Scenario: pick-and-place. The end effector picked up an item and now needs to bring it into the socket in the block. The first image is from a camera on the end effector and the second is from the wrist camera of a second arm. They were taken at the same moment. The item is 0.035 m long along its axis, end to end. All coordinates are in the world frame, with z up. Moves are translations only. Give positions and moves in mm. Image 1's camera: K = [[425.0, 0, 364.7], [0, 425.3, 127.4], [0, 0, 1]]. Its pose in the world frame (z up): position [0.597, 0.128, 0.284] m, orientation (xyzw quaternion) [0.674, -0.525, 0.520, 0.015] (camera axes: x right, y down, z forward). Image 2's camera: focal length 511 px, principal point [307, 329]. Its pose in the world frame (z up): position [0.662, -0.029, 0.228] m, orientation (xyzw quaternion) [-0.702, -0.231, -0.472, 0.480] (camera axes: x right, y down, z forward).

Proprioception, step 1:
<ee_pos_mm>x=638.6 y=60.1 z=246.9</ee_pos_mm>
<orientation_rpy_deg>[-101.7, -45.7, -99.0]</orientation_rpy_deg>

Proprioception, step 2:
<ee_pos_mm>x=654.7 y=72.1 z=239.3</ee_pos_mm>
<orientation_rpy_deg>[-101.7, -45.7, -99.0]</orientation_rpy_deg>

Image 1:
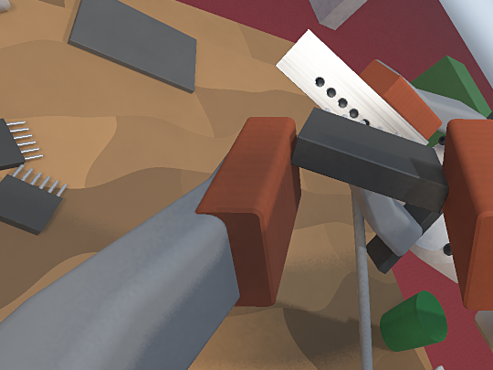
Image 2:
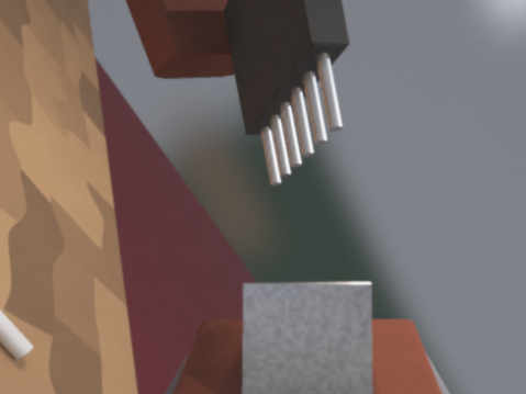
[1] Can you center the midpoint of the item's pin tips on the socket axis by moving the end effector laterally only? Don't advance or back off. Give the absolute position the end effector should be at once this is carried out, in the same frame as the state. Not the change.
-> x=658.0 y=78.7 z=237.4

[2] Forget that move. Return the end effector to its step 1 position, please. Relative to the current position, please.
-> x=-16.1 y=-12.0 z=7.6

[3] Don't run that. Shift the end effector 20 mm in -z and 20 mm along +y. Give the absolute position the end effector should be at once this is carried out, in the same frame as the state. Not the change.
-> x=654.7 y=92.1 z=219.3
